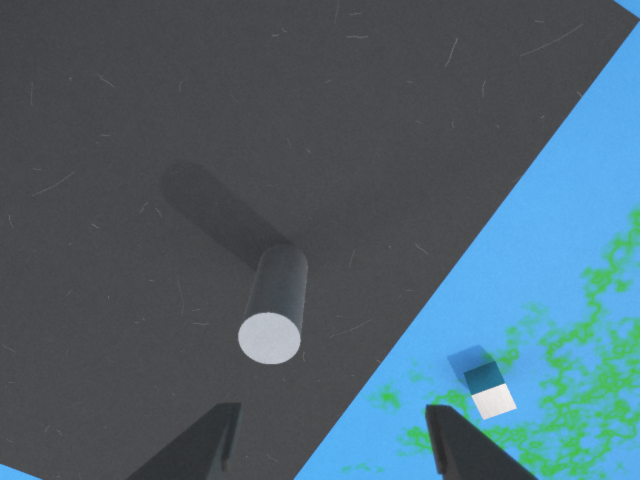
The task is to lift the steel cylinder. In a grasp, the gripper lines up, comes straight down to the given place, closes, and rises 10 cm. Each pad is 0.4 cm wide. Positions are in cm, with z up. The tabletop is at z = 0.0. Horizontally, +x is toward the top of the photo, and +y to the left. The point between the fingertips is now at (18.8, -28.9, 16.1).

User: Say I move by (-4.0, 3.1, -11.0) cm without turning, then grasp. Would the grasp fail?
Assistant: No.

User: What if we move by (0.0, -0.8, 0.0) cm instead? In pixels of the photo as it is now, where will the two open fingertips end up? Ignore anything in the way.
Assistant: (272, 408) and (455, 410)

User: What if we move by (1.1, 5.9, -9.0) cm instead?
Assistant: (132, 226) and (245, 226)

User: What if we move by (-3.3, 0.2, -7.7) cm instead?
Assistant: (272, 338) and (382, 338)
